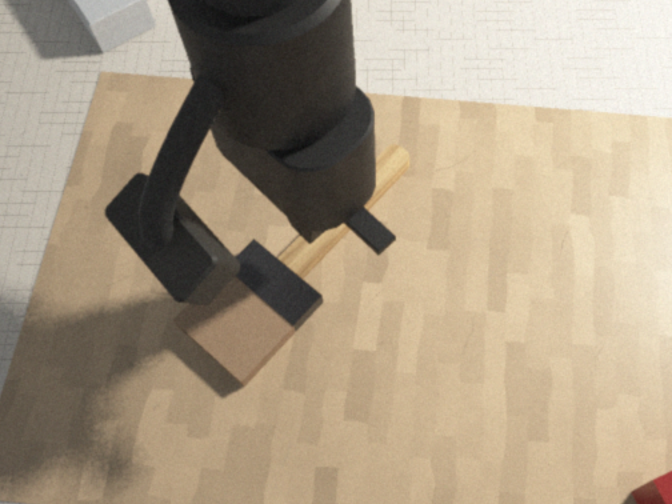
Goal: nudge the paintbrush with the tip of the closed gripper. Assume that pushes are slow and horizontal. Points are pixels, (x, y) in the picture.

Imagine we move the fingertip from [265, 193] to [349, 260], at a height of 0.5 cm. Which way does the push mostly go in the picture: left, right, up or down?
right

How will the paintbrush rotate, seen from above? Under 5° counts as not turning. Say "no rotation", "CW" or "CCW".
CW
